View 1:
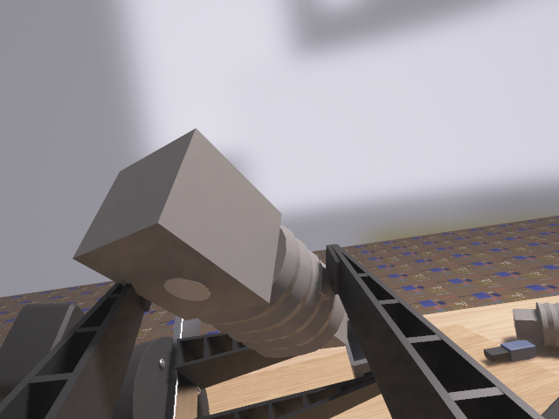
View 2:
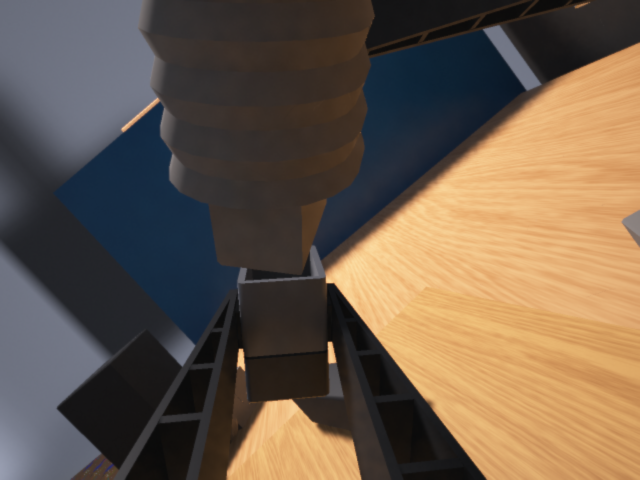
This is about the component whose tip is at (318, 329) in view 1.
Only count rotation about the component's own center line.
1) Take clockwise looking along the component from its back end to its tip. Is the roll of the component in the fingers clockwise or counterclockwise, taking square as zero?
Clockwise

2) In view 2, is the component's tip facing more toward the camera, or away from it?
Away
